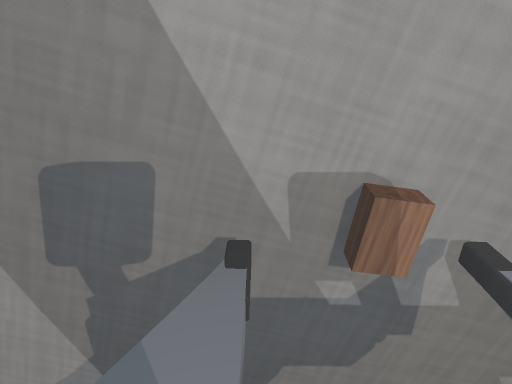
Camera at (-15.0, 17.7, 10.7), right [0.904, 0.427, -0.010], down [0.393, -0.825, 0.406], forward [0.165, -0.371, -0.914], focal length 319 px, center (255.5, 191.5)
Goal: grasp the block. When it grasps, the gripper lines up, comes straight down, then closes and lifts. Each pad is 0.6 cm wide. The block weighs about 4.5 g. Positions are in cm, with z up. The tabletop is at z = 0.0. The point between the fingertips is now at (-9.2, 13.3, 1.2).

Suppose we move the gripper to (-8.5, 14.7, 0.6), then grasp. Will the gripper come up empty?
No

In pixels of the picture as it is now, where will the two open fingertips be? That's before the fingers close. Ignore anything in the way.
(286, 218) and (492, 219)

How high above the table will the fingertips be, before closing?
0.6 cm
